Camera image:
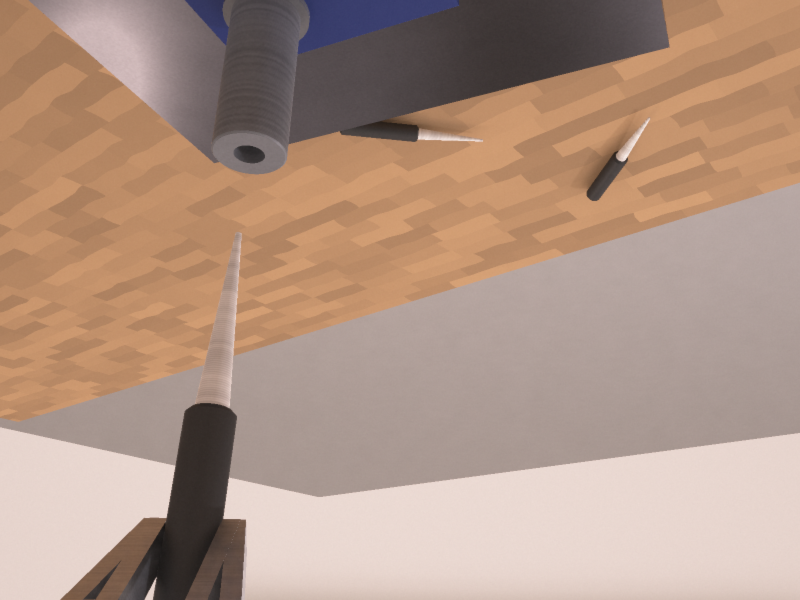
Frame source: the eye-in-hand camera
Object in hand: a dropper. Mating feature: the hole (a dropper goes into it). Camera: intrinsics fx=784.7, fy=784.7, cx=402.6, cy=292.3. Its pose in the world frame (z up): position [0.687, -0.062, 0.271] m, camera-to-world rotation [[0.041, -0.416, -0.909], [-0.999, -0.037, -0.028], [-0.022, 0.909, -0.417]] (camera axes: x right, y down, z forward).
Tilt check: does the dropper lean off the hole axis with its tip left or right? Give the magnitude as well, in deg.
Right, 1.3°
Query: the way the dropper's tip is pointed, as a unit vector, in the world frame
[-0.05, -0.01, -1.00]
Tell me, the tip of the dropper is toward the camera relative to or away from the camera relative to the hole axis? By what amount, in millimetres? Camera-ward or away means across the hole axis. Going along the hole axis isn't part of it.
Toward, 1 mm
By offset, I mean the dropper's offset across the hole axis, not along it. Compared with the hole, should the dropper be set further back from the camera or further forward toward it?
Further back
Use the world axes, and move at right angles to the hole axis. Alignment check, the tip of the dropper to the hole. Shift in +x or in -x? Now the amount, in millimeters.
-x, 1 mm
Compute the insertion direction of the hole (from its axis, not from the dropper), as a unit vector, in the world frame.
[0.00, 0.00, -1.00]
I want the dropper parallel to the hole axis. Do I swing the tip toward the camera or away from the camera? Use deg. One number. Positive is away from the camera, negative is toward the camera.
-2.5
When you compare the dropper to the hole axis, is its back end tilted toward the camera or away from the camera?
Toward
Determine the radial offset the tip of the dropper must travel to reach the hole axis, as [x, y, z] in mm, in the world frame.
[-0.7, 0.0, 0.0]
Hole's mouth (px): [249, 154]
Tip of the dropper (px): [238, 233]
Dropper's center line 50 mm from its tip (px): [201, 477]
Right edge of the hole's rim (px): [264, 156]
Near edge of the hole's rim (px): [250, 145]
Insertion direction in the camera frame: [0.02, -0.91, 0.42]
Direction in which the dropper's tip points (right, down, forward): [0.03, -0.89, 0.46]
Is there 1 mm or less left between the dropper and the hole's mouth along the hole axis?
No
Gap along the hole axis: 20 mm
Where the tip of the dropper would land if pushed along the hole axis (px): [248, 152]
